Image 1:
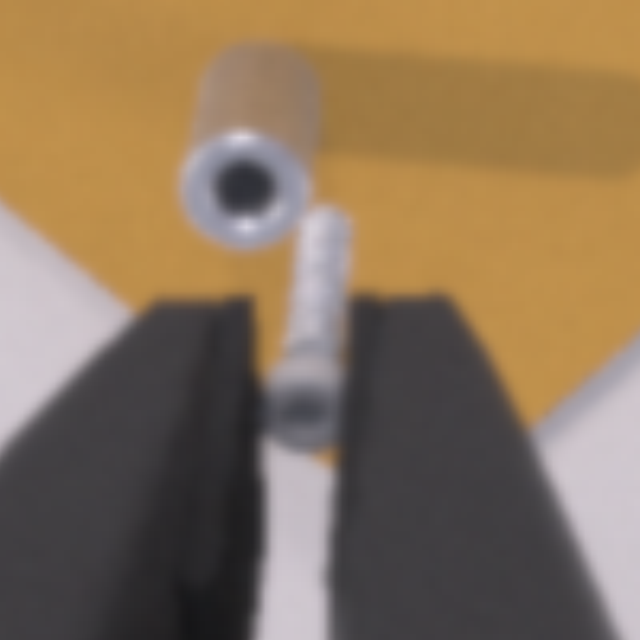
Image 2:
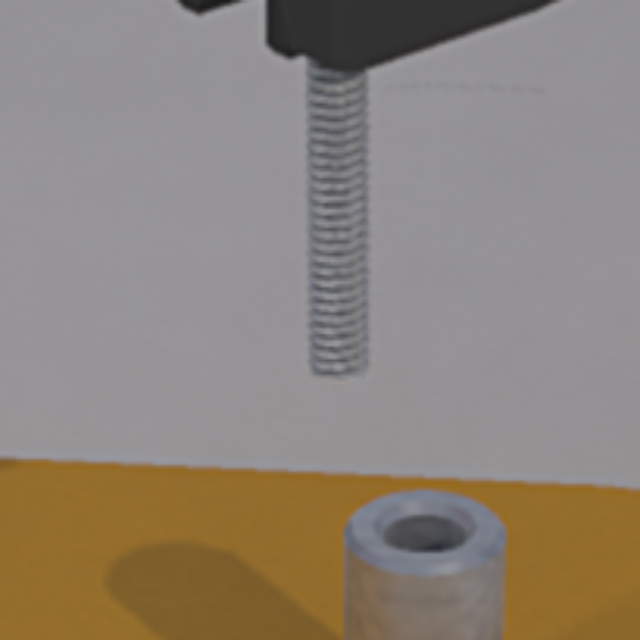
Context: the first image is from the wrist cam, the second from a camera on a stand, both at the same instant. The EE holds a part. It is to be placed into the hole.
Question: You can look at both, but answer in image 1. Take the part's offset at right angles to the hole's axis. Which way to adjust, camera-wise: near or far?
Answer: Far.
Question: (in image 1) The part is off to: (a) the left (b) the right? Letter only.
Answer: b
